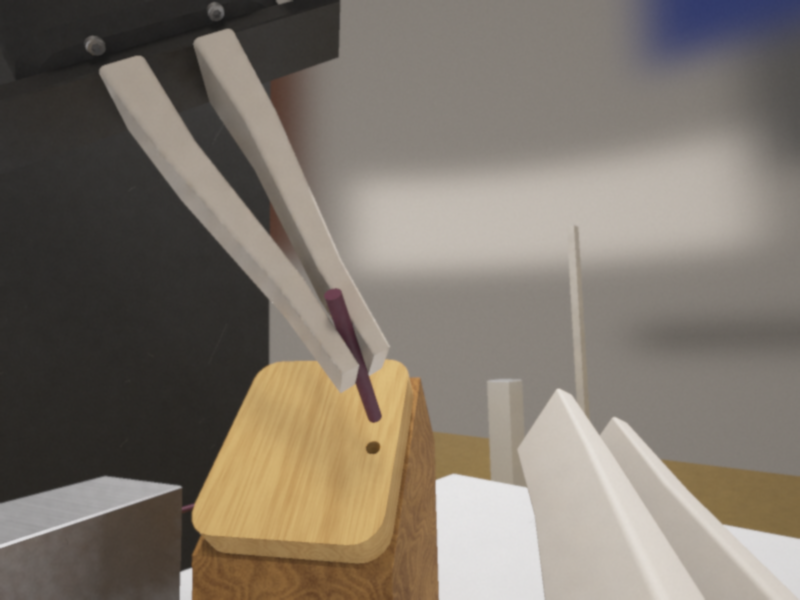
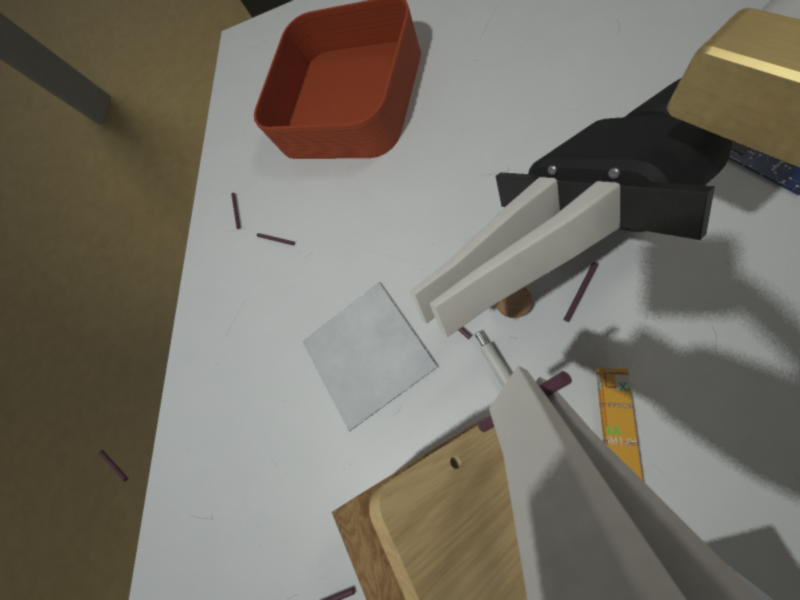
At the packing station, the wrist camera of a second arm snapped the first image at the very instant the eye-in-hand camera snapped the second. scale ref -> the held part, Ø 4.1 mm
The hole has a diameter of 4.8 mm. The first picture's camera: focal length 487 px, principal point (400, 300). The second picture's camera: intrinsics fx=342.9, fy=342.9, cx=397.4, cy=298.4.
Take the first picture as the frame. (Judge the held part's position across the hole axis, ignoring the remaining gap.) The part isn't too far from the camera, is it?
No, it isn't.
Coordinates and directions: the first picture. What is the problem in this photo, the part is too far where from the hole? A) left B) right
B
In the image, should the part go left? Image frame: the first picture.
Yes
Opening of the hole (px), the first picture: (373, 447)
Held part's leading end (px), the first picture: (374, 416)
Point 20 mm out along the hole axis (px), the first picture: (358, 408)
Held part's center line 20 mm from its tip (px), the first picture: (358, 368)
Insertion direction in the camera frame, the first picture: [0.18, 0.76, 0.62]
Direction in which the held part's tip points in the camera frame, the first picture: [0.18, 0.76, 0.62]
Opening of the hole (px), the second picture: (455, 462)
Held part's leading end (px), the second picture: (482, 426)
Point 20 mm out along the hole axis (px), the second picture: (481, 449)
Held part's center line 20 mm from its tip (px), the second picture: (514, 408)
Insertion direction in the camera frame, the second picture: [-0.37, 0.59, 0.72]
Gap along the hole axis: 22 mm
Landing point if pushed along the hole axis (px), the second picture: (454, 443)
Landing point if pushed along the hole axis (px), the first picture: (389, 461)
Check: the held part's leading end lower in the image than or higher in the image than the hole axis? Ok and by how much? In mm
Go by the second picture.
7 mm higher
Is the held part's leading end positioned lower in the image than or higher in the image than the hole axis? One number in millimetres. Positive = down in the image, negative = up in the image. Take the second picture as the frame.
-7
